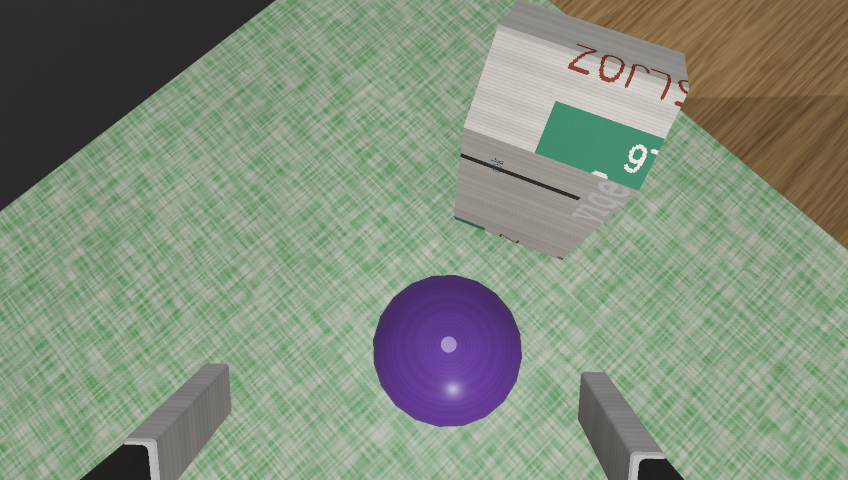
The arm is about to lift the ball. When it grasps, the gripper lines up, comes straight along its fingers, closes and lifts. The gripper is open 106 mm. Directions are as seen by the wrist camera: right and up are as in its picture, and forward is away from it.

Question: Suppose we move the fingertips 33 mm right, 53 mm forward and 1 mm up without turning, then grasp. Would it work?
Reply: Yes.
